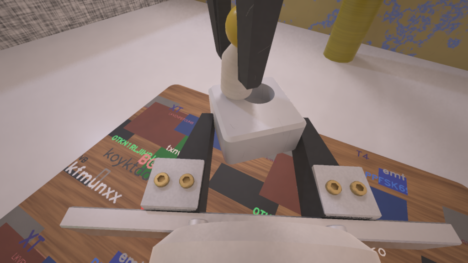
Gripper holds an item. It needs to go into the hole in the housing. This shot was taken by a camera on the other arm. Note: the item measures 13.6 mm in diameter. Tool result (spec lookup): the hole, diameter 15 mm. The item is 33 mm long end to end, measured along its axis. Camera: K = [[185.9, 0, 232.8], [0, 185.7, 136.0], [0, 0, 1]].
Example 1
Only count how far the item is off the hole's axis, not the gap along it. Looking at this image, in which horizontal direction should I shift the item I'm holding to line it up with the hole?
To the right.
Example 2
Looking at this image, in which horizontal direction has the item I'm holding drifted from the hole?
To the left.
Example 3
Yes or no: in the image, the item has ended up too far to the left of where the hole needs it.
Yes
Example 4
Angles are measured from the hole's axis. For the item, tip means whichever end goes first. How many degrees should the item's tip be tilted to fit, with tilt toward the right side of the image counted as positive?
6°
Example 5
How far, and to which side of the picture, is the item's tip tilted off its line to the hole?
6° to the left
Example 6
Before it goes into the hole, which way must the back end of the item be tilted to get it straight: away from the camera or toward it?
The back end must be tilted 13° away from the camera.
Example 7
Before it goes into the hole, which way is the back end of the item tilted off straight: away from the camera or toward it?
The back end is tilted 13° toward the camera.
